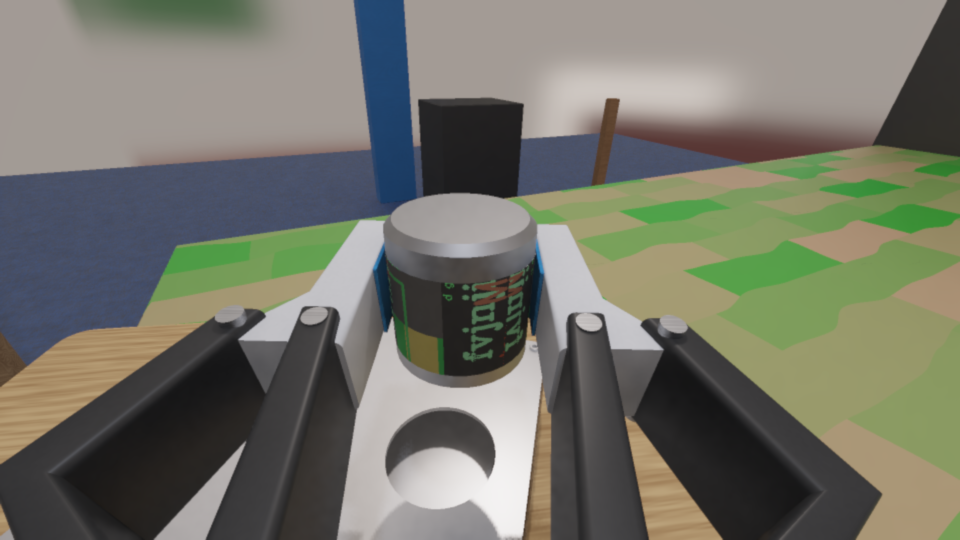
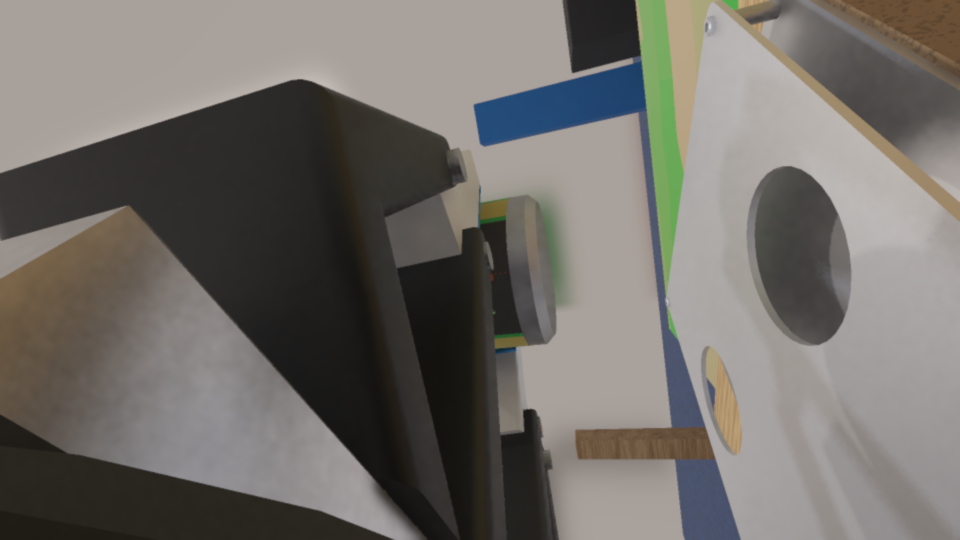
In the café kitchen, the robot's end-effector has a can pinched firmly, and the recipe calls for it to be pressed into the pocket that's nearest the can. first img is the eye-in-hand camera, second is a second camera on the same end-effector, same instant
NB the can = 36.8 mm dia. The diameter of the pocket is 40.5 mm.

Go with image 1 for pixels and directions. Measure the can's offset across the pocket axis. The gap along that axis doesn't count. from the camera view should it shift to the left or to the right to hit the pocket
to the left
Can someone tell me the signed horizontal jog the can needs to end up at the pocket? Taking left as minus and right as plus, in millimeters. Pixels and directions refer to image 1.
-7.6 mm
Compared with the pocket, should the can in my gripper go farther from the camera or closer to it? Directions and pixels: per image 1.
It should go farther from the camera.
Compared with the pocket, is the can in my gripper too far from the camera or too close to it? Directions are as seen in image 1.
It's too close to the camera.
